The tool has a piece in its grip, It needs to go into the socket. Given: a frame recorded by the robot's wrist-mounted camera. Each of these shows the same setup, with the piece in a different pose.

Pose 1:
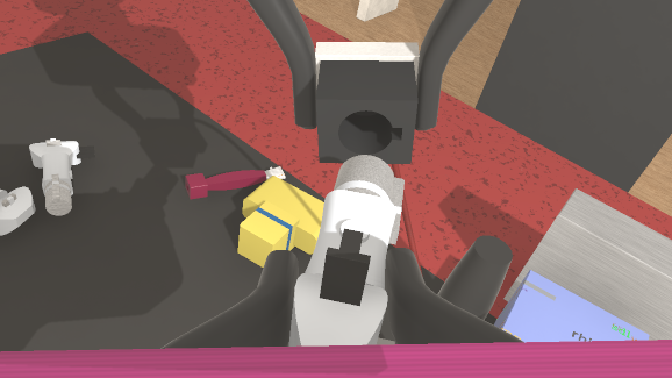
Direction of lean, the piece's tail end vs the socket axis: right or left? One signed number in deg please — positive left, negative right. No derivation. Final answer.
7

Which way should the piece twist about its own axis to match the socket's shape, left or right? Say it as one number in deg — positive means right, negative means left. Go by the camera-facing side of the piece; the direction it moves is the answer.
-7

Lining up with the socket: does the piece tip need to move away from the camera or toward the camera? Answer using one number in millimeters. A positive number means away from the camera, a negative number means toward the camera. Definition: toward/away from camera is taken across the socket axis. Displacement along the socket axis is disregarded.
-3.4

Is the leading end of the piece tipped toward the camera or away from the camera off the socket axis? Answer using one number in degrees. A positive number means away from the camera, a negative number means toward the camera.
7

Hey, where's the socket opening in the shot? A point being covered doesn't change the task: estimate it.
(365, 133)

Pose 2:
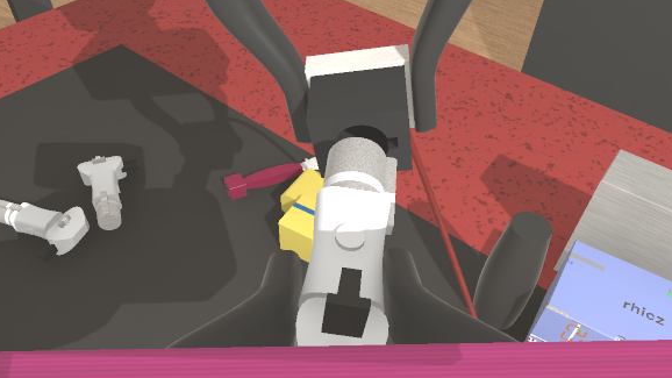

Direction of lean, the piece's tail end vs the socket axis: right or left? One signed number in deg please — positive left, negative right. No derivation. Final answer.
4

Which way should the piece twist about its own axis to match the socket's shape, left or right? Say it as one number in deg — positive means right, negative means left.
-15

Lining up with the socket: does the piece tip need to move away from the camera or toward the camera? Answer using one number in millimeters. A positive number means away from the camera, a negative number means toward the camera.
6.0

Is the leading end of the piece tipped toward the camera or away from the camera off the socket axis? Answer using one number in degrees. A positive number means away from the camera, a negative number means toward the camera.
-1

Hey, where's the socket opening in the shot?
(361, 146)

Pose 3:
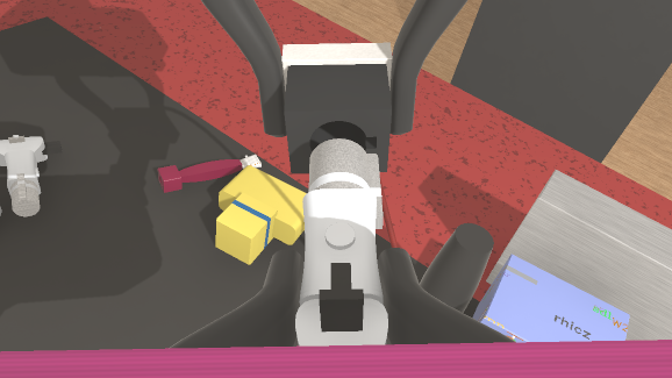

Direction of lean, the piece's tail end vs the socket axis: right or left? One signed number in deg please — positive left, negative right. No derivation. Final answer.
0

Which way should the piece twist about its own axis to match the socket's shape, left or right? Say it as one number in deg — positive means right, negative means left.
0

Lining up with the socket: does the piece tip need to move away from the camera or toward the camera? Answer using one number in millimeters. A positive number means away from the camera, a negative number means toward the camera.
0.0

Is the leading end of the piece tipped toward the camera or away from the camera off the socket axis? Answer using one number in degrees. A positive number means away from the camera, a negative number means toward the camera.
0

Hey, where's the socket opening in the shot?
(338, 143)

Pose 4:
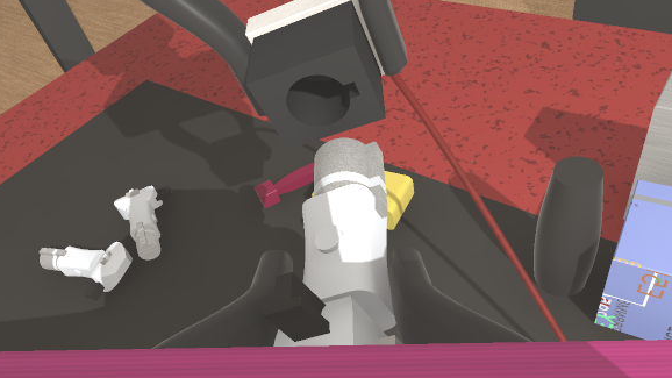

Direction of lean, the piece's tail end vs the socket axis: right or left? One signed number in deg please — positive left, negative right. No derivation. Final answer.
0

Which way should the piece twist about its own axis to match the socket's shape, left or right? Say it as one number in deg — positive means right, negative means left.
4

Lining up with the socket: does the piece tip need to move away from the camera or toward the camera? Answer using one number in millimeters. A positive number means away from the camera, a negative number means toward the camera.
-14.9

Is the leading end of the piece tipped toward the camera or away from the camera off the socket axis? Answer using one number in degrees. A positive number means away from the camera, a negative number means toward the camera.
0

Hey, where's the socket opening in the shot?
(318, 101)

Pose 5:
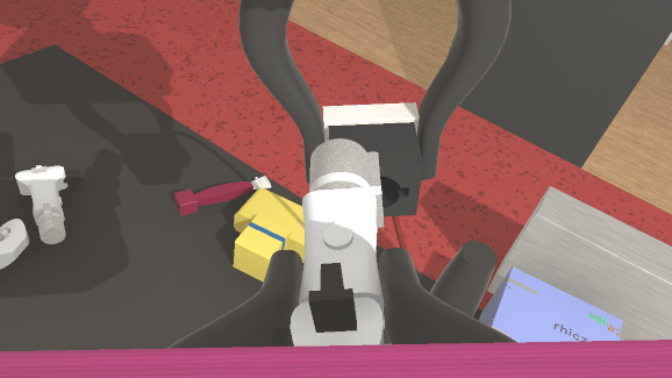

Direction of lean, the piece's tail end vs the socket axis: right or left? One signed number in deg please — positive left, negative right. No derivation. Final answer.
2

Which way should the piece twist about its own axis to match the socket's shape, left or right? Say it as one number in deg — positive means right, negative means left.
4

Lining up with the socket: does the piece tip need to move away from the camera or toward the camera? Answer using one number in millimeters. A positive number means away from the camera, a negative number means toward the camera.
25.6

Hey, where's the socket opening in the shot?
(375, 193)

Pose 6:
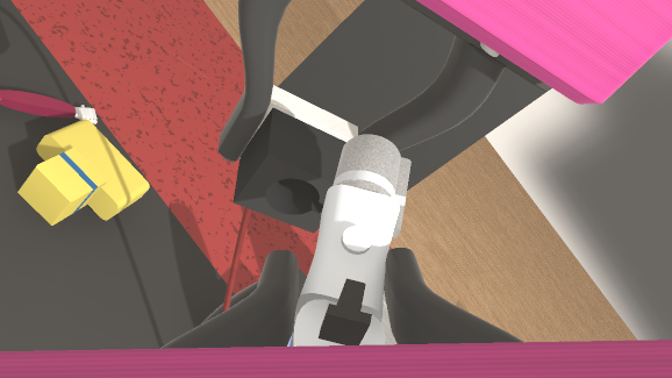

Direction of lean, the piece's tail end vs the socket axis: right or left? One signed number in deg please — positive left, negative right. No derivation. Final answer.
12

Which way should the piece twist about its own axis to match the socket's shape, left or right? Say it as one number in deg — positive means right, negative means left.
22

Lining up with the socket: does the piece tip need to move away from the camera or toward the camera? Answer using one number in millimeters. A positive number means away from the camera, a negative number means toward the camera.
19.5

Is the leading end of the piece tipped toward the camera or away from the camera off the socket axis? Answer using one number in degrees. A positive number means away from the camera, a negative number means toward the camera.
-4

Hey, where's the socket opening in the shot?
(292, 197)

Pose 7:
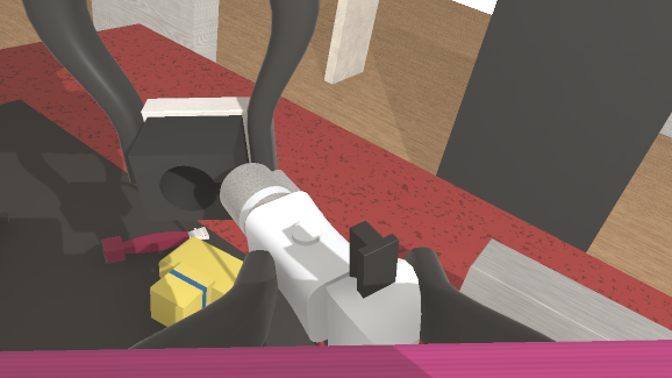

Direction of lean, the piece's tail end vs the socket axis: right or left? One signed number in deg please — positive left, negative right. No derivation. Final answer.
-30

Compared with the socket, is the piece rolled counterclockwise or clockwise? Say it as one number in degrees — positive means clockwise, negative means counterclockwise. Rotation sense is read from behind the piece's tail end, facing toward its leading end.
0

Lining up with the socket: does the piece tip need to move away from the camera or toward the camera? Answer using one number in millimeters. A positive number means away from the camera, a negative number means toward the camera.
9.6

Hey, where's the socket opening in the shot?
(188, 189)

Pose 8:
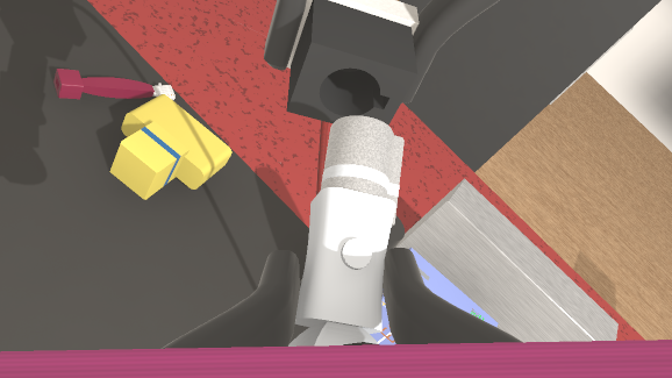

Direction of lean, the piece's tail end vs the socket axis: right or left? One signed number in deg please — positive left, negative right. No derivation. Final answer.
9

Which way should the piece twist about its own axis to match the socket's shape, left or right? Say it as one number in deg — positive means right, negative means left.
1

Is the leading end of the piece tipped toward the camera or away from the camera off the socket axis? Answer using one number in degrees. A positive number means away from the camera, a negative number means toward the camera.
-20

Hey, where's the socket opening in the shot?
(349, 93)
